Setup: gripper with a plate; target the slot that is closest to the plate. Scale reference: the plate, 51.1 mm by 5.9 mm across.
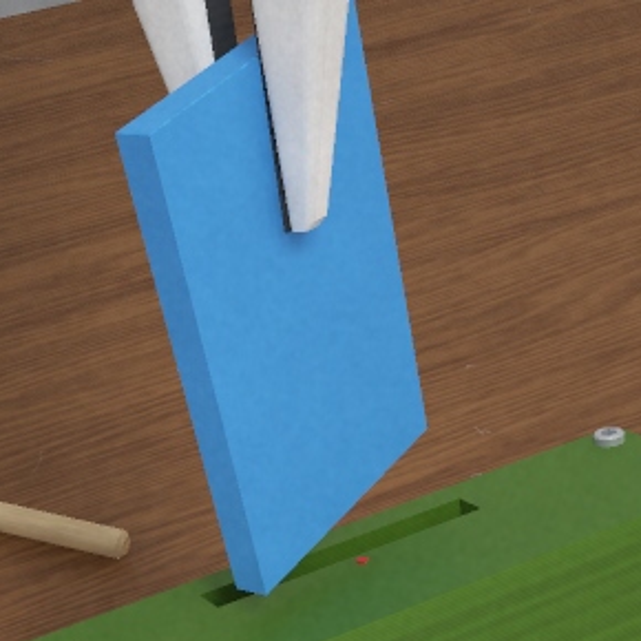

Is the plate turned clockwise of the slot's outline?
No.
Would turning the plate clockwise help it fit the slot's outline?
Yes.
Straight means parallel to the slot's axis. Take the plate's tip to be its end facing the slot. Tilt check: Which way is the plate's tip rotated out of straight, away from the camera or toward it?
The tip is rotated 10° away from the camera.
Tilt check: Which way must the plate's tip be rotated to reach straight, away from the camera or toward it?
The tip must be rotated 10° toward the camera.
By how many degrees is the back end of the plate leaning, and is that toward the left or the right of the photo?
3°, toward the left.
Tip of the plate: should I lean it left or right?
Left.
